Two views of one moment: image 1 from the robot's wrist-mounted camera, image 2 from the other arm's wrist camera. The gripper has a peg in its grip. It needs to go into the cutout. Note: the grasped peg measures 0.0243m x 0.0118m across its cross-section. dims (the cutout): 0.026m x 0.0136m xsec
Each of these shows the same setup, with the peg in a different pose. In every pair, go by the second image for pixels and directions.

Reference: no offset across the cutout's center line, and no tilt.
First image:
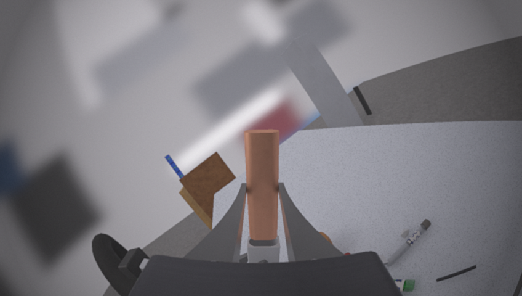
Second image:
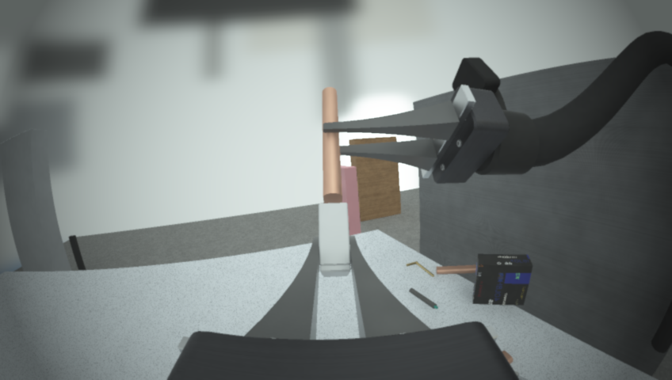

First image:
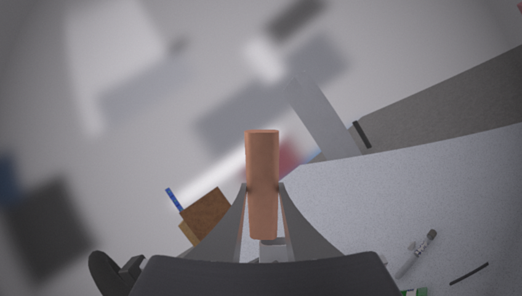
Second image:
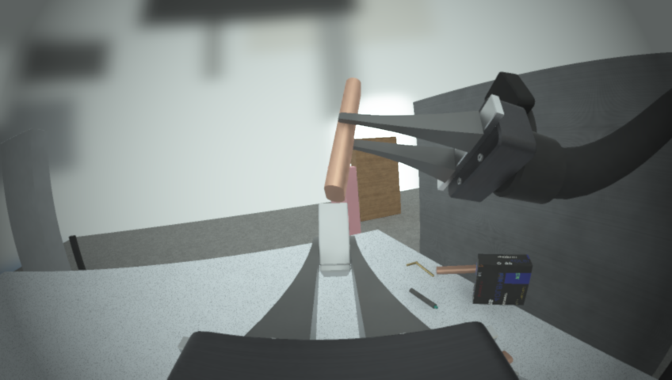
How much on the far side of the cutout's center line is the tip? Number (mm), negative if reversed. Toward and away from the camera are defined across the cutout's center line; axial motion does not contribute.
-10.4

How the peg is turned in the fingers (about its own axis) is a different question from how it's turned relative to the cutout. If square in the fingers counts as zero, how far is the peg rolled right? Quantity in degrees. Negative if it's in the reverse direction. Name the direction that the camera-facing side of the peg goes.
-3.7

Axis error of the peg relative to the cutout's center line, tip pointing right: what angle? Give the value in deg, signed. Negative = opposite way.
-11.2
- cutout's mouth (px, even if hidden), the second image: (333, 211)
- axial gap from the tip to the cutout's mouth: 7.1 mm

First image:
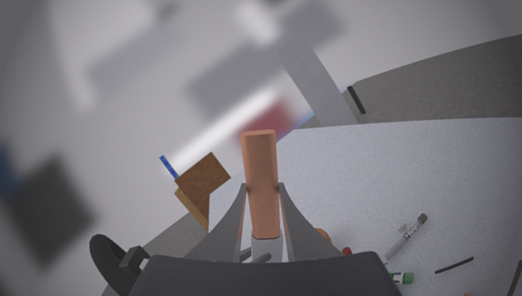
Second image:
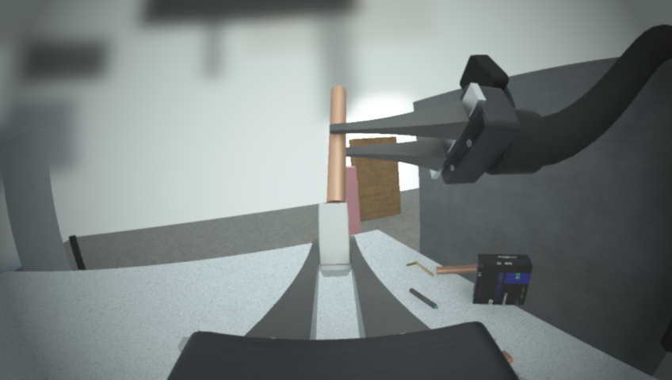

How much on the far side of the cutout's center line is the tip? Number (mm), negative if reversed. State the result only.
0.0

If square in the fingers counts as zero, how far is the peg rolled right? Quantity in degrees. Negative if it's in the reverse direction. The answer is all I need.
0.1

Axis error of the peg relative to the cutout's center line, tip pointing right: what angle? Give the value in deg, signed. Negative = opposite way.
-3.2
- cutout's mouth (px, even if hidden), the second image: (333, 211)
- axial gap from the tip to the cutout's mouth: 3.3 mm

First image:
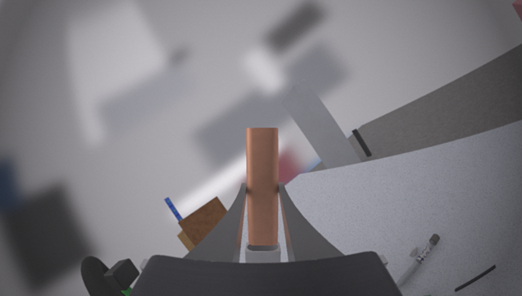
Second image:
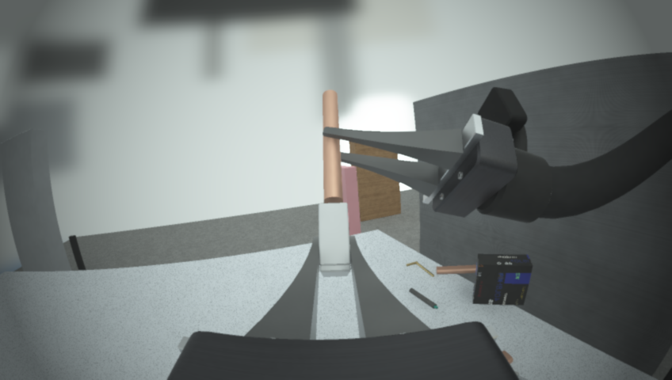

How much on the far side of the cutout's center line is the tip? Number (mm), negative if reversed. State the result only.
0.4

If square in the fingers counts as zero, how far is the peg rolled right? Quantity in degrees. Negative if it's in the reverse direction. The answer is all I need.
0.0

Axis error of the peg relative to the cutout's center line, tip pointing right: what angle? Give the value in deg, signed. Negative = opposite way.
0.0
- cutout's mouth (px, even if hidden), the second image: (333, 211)
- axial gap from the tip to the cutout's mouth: 4.9 mm

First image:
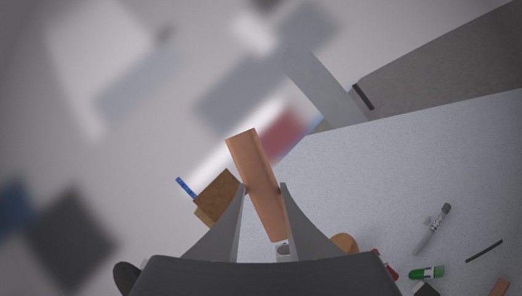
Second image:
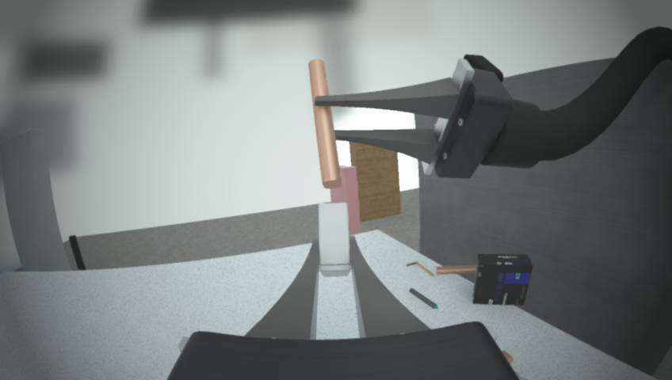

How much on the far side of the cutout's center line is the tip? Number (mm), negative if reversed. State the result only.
-5.2

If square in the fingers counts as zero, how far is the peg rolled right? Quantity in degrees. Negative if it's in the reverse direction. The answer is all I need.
-7.0

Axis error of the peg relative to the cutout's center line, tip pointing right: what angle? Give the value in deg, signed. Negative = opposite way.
5.6
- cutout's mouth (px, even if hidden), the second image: (333, 211)
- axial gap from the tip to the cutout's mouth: 16.1 mm
